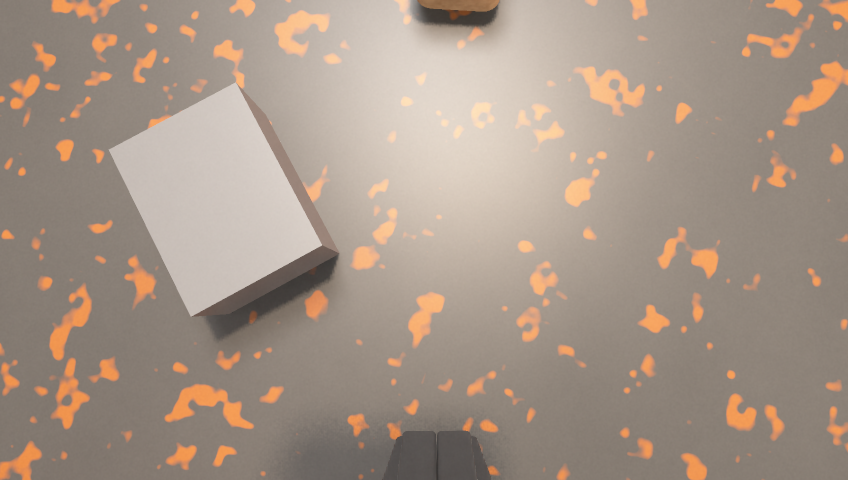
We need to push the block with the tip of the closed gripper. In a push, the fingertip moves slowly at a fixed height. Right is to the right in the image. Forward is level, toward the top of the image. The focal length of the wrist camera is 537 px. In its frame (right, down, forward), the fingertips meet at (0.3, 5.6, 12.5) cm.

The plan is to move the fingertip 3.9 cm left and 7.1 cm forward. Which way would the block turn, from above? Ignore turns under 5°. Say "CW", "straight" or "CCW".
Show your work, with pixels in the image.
The push goes from (436, 479) to (278, 177).
In the image, it goes mostly up.
The center of mass is at (232, 205). Projected to the push's height, it's at (226, 202).
The push's line passes right of the center of mass.
Pushing up, right of the center of mass, turns it counterclockwise.
Answer: CCW

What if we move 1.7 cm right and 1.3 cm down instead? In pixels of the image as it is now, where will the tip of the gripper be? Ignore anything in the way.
(505, 462)
